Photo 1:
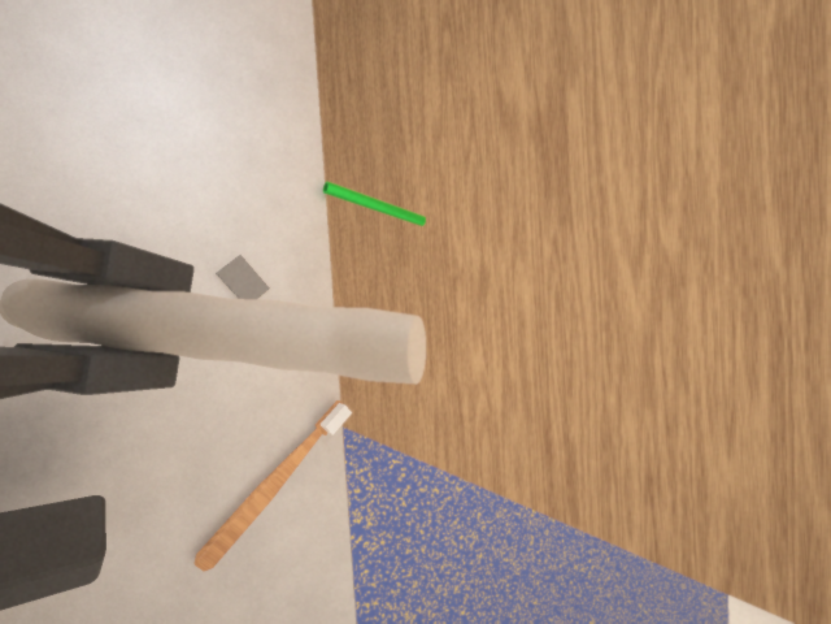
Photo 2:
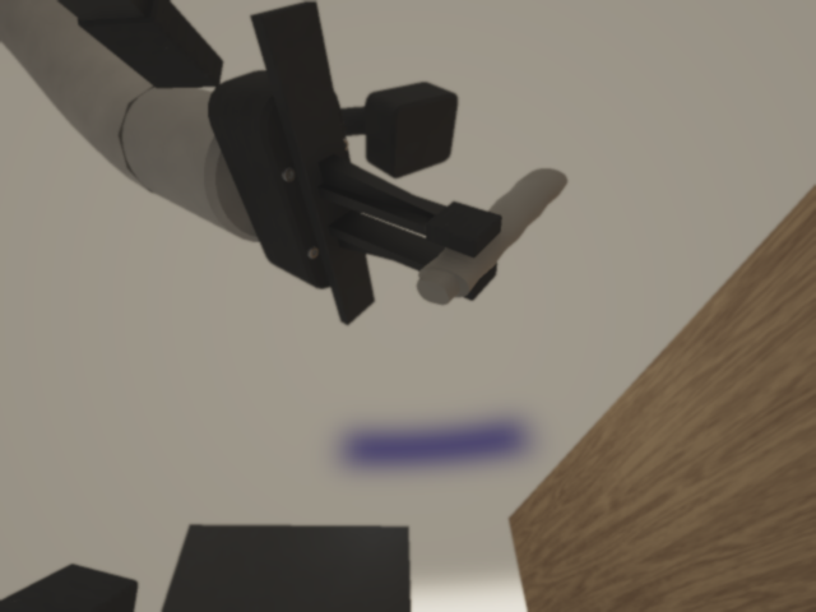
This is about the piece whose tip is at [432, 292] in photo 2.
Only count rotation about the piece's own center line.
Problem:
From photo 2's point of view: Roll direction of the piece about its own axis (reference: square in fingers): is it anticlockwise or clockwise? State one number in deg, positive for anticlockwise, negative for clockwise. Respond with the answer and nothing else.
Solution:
15
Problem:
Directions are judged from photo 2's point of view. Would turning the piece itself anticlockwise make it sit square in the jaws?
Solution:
no
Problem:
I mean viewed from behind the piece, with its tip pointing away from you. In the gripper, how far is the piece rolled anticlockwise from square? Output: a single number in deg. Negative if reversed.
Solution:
-15
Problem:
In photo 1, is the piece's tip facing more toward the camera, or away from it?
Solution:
away
